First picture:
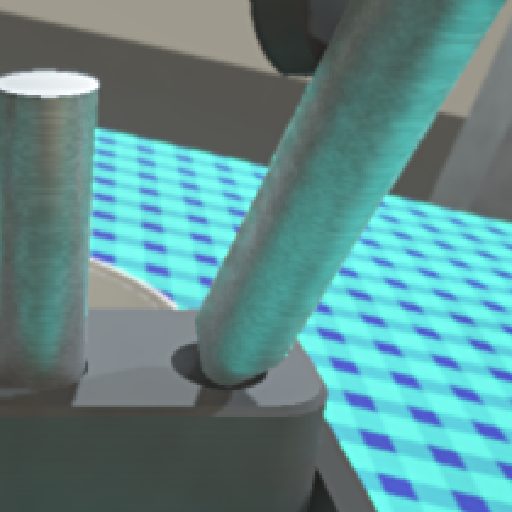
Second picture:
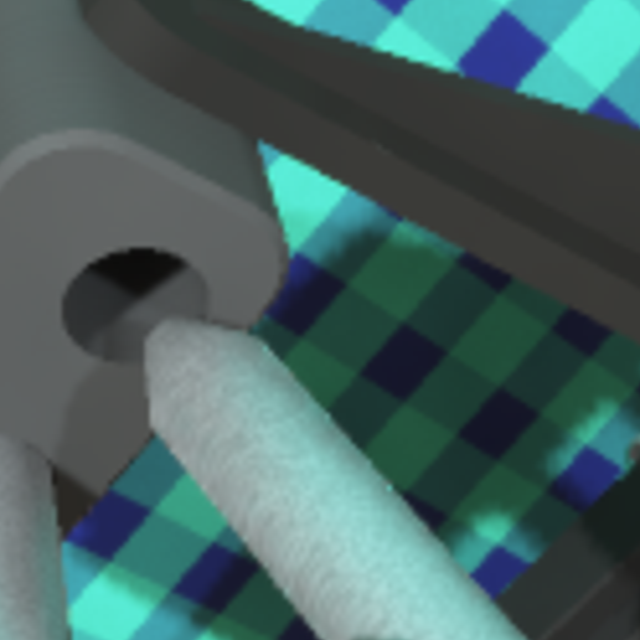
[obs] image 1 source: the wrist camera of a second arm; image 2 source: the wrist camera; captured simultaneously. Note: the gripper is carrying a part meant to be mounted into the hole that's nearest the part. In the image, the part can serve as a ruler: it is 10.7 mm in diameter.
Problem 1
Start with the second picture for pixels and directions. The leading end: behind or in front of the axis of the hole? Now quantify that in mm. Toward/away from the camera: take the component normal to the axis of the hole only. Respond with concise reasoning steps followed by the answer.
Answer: The second picture: leading end at [171, 340], hole at [136, 307]
The first picture: leading end at [221, 369], hole at [218, 364]
Let g be the gap along the axis, d the offset away from the second picture's camera, and s the offset to the right in the second picture
s ≈ 2.1 mm
In the second picture it looks 3.1 mm out along the axis: 0.63 g + 0.78 d - 0.01 s = 3.1
In the first picture it looks -0.5 mm out along the axis: 0.87 g - 0.43 d - 0.25 s = -0.5
Solving: g = 1.4 mm, d = 2.8 mm
Answer: Behind, 2.8 mm
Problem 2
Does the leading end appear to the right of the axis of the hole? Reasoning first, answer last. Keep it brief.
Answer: Leading end at [171, 340], hole at [136, 307]
Gap along the axis ≈ 1.4 mm
Pushed straight in, it lands at [168, 329]
Its miss has a component of 27.5 px to the right
Scale that way ≈ 12.88 px/mm
Offset = 27.5 / 12.88 = 2.1 mm
Answer: Yes
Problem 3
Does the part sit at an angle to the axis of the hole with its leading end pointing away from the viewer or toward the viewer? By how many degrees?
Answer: Toward, 5 degrees
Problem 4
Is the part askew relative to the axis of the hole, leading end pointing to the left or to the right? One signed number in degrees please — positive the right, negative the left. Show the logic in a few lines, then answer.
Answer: Leading end at [171, 340]
30 mm back along its center line: [380, 590]
If it were straight, that would be at [229, 621]
The difference has a component of 156.7 px to the right
At about 14.61 px/mm, that's 156.7 / 14.61 = 10.7 mm
Its rear end leans asin(10.7 / 30) = 21° that way, so its leading end points to the left
Answer: -21
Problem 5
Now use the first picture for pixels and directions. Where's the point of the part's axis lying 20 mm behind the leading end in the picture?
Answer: [290, 245]
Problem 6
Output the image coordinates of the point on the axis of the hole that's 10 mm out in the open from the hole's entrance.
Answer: [227, 290]
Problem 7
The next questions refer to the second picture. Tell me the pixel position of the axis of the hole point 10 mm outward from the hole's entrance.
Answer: [152, 390]
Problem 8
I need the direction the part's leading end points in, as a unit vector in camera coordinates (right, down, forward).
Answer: [-0.59, -0.59, 0.55]
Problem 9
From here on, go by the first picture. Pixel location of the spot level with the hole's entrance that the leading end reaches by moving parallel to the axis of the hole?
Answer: [220, 379]
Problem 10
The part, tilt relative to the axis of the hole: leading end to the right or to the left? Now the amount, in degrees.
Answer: Left, 15 degrees
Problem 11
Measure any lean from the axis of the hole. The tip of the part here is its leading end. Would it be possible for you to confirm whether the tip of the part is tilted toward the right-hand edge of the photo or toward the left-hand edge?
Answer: It is tilted toward the left-hand edge.
